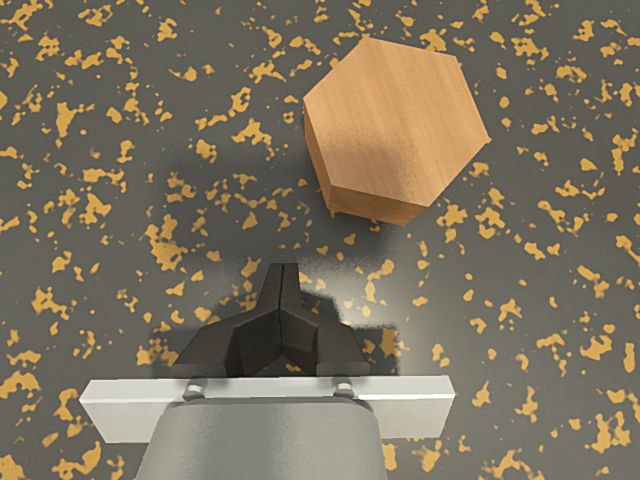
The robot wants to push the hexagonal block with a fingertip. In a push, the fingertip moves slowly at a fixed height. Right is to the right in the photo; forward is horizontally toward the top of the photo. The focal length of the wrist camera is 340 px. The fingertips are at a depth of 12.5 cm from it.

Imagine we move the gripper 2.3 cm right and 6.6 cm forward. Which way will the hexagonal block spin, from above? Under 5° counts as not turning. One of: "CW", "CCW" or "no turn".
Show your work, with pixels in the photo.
The push goes from [285, 287] to [345, 120].
In the photo, it goes mostly up.
The center of mass is at [386, 139]. Projected to the push's height, it's at [382, 147].
The push's line passes left of the center of mass.
Pushing up, left of the center of mass, turns it clockwise.
Answer: CW
